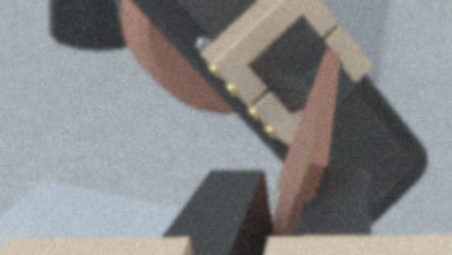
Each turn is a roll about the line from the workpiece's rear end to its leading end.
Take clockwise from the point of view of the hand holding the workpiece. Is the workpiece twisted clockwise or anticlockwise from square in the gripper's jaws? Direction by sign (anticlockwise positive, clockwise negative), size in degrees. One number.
-23
